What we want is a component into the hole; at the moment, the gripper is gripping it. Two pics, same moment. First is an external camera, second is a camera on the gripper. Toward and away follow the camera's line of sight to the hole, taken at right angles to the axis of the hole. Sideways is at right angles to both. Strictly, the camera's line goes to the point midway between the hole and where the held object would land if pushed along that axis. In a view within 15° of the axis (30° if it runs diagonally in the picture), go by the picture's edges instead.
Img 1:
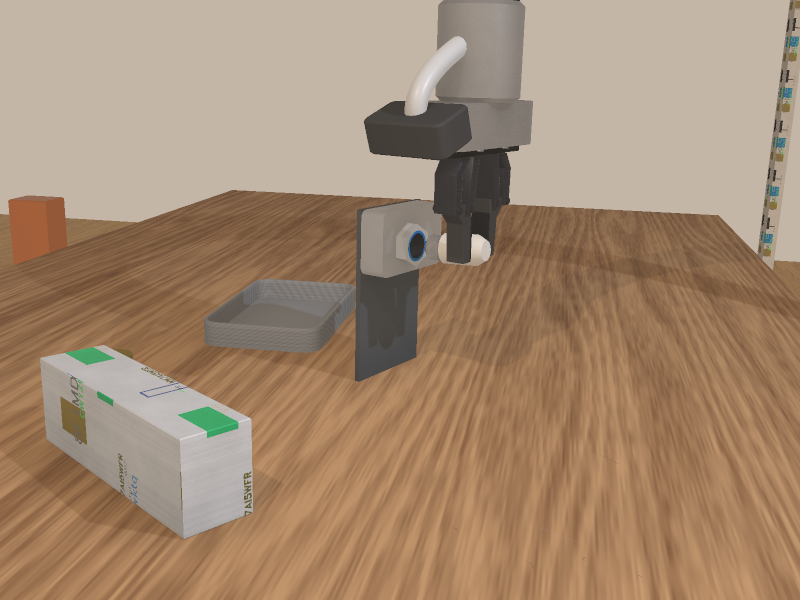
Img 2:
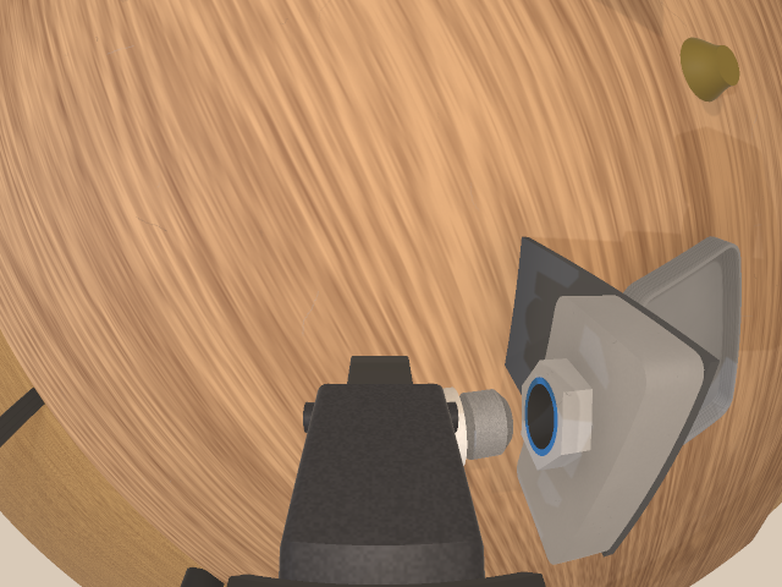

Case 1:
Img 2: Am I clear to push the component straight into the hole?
No. Swing the component's tail end 5 degrees up in the image, pivoting on its tip. Move the component 1 mm farther from the camera. Then guide it straight in.
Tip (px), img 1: (429, 246)
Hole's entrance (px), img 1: (417, 245)
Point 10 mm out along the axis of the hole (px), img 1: (428, 247)
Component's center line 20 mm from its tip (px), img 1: (453, 248)
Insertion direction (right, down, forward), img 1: [-0.81, -0.17, 0.56]
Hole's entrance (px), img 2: (539, 416)
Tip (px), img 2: (504, 420)
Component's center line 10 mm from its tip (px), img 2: (470, 425)
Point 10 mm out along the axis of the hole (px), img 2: (507, 419)
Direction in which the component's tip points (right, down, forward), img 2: [1.00, -0.07, 0.05]
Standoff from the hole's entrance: 11 mm
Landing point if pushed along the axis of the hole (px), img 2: (541, 417)
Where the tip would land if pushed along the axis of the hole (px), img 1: (416, 244)
